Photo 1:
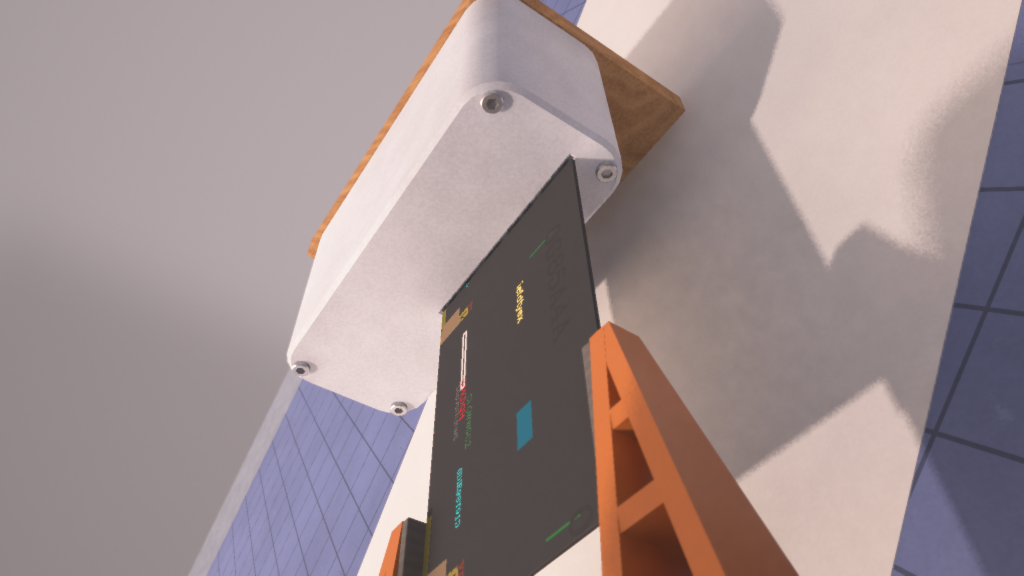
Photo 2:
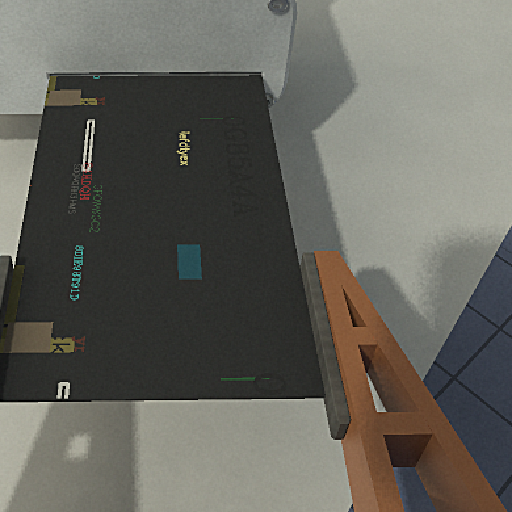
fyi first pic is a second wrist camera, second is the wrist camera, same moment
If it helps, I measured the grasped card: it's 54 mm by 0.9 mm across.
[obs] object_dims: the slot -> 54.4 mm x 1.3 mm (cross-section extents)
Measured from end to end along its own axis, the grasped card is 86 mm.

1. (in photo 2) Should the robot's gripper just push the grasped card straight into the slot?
Yes. It's lined up and straight, so push it straight in.

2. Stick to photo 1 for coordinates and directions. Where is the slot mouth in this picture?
(502, 241)

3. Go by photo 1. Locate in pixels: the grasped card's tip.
(503, 242)

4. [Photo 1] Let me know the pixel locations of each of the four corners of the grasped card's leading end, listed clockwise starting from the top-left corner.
(567, 162), (570, 164), (448, 310), (445, 309)

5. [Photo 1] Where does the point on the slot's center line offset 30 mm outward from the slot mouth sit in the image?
(504, 330)

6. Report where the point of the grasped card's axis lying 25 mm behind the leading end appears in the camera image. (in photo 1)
(504, 314)

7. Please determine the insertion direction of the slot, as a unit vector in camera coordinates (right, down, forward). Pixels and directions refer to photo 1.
[-0.01, -0.65, 0.76]

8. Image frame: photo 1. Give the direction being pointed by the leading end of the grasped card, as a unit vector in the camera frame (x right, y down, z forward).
[-0.01, -0.65, 0.76]

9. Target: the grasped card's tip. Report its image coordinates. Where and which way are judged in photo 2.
(155, 76)

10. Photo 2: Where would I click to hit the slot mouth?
(155, 75)

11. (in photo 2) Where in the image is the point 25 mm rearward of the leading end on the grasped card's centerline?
(156, 143)

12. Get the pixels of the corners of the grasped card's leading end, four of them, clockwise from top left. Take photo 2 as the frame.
(55, 75), (256, 74), (256, 77), (55, 78)

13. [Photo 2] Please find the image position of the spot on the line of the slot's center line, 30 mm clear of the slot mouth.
(156, 157)

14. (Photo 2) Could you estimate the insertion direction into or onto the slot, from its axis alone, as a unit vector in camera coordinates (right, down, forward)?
[-0.01, -0.65, 0.76]

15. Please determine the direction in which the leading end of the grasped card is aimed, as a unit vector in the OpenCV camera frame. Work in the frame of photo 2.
[-0.01, -0.65, 0.76]

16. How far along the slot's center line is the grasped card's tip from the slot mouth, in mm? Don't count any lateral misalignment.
0 mm

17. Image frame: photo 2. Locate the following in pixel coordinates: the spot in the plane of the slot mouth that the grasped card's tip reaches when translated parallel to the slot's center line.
(155, 76)

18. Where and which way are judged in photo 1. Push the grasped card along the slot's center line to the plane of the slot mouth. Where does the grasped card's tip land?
(503, 241)
